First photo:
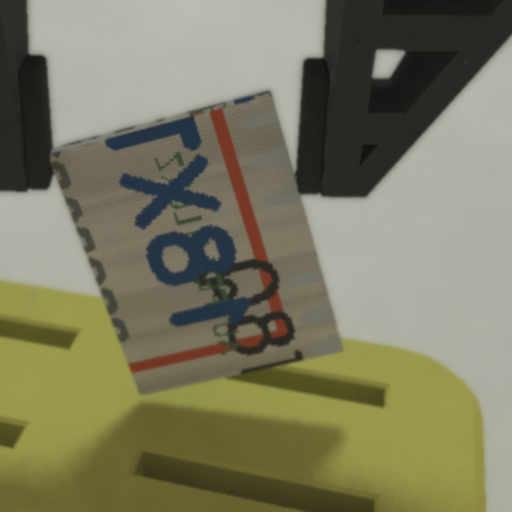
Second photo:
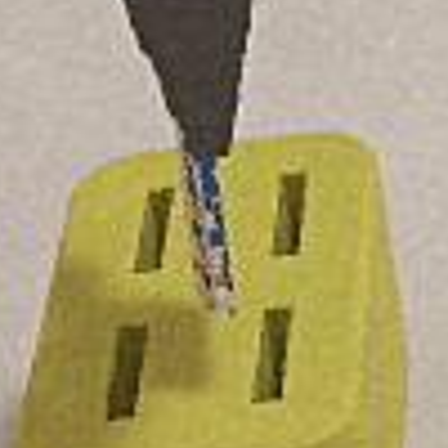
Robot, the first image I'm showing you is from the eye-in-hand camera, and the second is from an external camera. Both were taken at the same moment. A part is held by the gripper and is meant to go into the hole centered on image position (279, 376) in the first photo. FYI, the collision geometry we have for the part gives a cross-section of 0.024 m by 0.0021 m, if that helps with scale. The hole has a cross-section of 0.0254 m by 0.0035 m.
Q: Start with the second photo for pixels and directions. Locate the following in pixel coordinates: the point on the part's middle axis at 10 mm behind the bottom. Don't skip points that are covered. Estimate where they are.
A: (204, 220)

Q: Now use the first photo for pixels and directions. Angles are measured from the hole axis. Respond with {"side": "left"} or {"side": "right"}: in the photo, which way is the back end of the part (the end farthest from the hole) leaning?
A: {"side": "left"}

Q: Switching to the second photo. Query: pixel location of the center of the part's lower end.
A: (216, 303)

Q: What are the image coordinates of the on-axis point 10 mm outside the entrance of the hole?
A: (259, 275)

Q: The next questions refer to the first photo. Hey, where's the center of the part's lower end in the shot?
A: (240, 369)

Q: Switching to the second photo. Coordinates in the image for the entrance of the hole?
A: (271, 351)

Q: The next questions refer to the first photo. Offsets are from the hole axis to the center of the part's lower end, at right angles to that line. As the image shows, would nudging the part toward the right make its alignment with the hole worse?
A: No

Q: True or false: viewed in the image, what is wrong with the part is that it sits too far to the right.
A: False

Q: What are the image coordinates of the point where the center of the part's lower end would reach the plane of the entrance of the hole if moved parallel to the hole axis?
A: (238, 404)

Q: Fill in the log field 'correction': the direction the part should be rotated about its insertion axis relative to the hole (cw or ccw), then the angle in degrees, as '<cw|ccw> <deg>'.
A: cw 13

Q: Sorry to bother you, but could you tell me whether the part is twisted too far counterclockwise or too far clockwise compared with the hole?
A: Counterclockwise

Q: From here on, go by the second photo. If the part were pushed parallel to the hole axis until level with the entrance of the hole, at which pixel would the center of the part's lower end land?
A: (222, 343)

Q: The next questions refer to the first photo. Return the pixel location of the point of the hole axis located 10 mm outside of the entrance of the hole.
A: (283, 309)

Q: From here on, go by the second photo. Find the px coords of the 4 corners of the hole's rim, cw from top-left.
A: (263, 306), (291, 302), (280, 398), (250, 402)

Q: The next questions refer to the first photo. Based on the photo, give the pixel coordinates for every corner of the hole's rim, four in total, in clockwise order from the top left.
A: (182, 349), (386, 385), (384, 405), (175, 366)

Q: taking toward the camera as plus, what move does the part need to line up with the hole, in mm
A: -5.6 mm

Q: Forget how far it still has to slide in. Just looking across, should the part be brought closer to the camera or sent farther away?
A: farther away

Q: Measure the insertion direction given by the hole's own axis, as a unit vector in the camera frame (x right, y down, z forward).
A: [0.00, 0.90, 0.44]

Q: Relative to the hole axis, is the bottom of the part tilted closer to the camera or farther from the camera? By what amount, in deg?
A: 2° closer

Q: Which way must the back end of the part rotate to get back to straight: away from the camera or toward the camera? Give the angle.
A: Toward the camera, 2°
